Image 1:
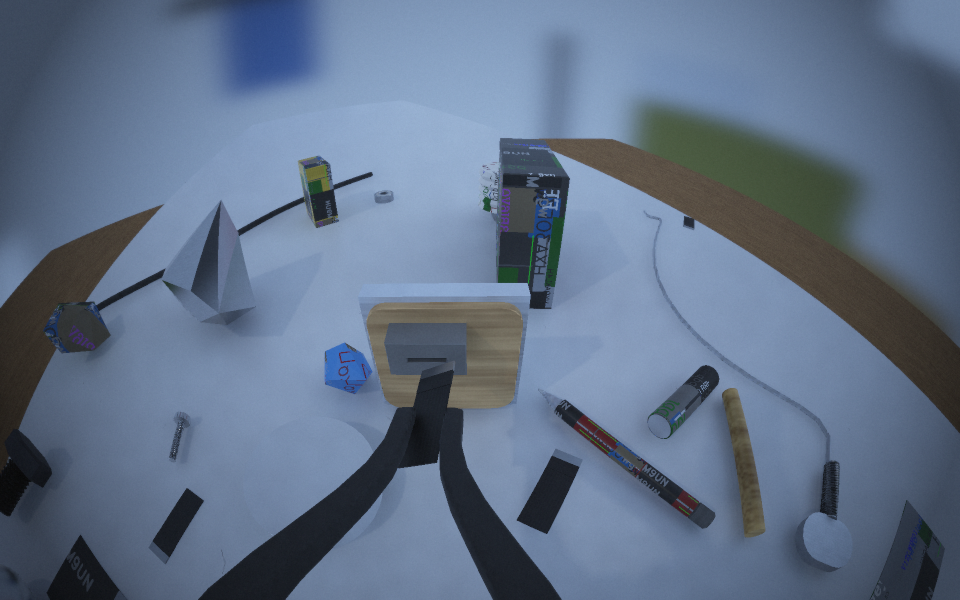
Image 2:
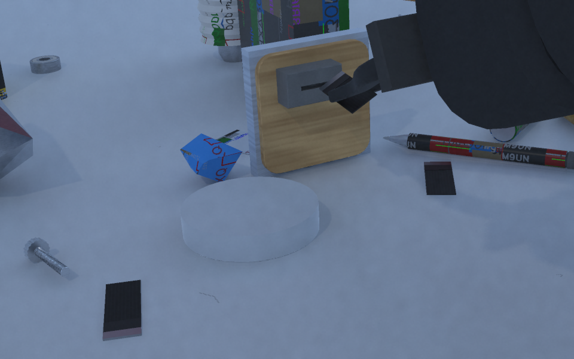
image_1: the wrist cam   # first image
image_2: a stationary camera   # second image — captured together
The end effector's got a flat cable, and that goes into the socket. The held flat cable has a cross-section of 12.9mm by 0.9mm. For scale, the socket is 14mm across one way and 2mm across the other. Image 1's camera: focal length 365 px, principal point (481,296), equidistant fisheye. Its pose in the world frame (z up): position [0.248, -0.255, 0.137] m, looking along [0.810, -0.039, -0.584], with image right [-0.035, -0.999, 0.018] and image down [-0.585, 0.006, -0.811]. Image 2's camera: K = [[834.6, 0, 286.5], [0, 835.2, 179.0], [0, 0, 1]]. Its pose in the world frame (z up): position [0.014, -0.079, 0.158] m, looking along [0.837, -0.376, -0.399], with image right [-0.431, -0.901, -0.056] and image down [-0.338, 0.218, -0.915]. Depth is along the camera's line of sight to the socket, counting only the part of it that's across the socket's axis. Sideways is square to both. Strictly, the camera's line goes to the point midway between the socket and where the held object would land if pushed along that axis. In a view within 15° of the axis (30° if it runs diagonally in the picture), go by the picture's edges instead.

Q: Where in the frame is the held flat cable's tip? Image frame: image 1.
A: (438,366)

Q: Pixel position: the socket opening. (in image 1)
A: (426,360)

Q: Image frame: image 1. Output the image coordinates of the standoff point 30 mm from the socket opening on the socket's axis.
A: (419,432)

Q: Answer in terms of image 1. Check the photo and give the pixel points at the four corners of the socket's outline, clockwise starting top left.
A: (406,358), (446,358), (446,362), (407,362)

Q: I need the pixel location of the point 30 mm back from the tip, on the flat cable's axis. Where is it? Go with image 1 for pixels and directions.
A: (421,444)

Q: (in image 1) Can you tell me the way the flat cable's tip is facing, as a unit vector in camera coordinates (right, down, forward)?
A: [0.08, -0.58, 0.81]

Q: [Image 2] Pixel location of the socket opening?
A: (315,86)

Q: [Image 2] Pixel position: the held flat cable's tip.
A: (330,80)

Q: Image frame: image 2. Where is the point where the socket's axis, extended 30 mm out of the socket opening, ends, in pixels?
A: (348,103)

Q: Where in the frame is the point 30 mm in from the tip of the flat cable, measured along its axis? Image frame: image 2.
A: (357,99)

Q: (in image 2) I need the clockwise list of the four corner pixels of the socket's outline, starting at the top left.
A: (301,86), (329,81), (329,85), (301,91)

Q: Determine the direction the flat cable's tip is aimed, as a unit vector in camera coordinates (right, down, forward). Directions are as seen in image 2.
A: [-0.32, -0.36, 0.87]

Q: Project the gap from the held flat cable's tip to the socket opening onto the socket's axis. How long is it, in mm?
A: 6.1 mm

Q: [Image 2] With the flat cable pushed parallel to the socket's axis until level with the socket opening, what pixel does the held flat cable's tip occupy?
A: (324,77)

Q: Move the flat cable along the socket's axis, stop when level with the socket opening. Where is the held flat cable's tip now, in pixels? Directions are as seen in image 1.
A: (439,353)

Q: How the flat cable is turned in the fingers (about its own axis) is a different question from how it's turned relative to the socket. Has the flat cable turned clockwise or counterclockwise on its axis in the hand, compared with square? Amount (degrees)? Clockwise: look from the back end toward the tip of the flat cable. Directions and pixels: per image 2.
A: counterclockwise, 29°

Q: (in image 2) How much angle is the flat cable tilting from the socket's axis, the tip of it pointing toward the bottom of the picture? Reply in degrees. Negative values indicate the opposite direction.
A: -4

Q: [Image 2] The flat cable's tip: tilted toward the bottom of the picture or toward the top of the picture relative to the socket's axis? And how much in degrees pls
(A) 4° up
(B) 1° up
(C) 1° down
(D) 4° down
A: A

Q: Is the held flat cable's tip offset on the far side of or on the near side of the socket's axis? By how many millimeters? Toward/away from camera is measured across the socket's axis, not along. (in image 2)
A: far side, 2.0 mm

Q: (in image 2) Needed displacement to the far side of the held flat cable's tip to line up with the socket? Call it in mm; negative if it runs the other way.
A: -2.0

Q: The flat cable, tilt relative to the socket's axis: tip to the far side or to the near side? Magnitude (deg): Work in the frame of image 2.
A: far side, 5°

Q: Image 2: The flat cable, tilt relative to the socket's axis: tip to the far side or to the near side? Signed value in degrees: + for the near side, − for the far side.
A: -5

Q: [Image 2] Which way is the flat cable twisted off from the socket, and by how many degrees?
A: Counterclockwise, 30°

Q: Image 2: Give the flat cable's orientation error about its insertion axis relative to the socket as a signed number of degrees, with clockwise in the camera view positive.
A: -30°
